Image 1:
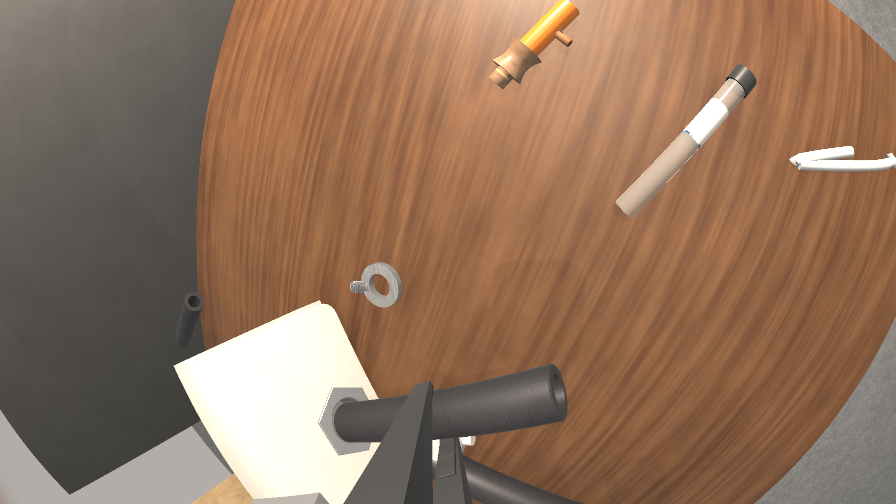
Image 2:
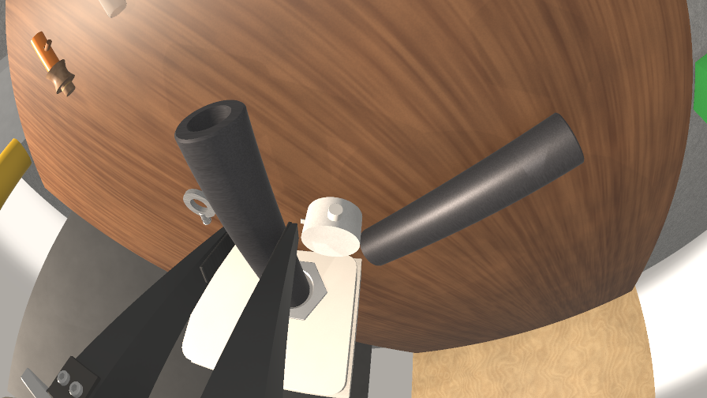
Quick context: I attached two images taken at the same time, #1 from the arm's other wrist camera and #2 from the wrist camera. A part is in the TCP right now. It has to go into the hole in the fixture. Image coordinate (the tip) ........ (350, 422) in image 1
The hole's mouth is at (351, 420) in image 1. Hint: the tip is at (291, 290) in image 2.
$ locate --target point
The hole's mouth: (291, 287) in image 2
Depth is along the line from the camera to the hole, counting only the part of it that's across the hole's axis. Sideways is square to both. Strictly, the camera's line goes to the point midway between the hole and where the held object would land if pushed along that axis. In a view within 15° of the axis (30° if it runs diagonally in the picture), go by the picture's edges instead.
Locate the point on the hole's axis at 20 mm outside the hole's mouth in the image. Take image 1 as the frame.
(371, 420)
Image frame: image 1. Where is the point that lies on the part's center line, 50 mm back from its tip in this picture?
(406, 418)
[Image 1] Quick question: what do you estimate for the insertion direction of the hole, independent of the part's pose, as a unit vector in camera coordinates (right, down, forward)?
[-0.82, 0.33, 0.46]
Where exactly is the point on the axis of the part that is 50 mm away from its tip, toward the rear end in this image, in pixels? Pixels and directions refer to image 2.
(271, 255)
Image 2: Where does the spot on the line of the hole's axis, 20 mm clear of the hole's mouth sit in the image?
(285, 277)
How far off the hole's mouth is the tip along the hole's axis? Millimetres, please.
1.0 mm
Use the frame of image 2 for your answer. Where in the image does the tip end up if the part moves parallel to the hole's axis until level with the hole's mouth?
(291, 290)
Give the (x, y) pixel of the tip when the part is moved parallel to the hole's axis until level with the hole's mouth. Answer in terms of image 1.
(349, 422)
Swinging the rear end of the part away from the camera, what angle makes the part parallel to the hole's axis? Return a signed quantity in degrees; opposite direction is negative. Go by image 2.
-3
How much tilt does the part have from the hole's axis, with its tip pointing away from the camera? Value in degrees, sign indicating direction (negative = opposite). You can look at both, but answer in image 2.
-3
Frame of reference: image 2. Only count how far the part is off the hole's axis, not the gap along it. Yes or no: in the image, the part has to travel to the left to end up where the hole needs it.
No
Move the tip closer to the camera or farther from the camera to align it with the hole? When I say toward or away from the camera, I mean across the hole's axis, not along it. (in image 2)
Farther
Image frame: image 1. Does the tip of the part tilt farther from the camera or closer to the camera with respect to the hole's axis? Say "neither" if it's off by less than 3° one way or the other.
neither
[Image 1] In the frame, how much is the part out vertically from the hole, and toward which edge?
1.5 mm, toward the bottom edge
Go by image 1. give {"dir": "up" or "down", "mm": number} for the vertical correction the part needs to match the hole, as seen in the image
{"dir": "up", "mm": 1.5}
